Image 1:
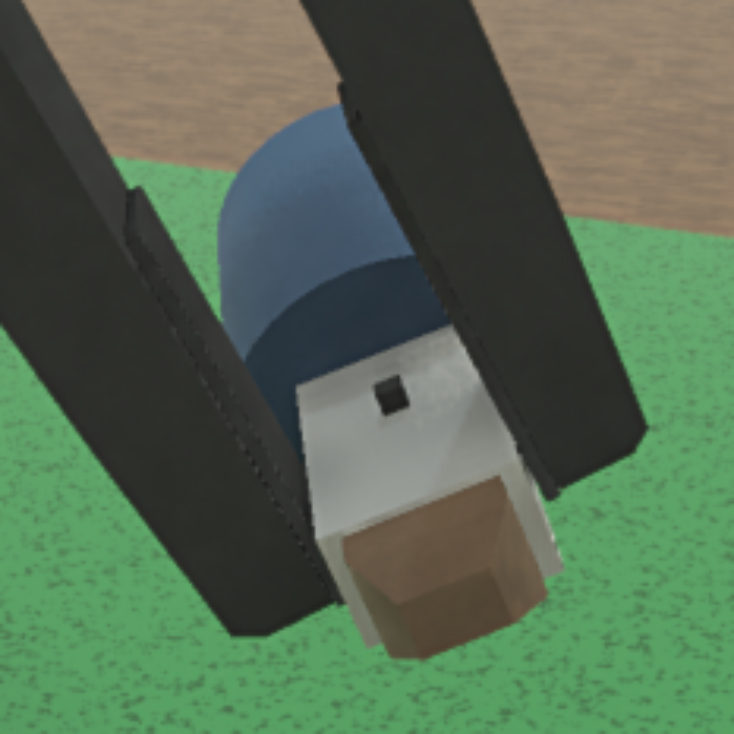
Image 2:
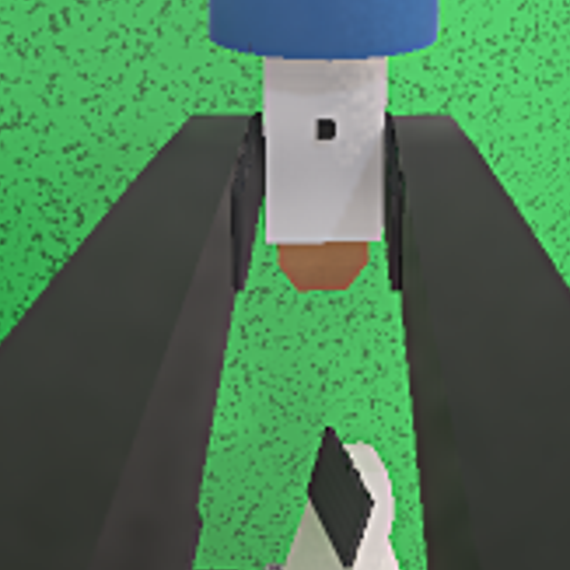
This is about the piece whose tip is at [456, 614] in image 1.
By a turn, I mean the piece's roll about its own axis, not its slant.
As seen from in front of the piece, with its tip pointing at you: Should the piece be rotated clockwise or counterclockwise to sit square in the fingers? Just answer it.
Counterclockwise

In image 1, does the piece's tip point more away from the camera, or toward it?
Toward

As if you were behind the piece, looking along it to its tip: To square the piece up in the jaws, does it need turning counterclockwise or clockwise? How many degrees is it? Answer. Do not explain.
Clockwise, 5°

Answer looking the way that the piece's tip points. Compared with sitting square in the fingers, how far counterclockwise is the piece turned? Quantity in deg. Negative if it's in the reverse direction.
5

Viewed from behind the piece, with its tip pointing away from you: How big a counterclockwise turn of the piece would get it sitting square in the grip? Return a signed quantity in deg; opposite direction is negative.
-5
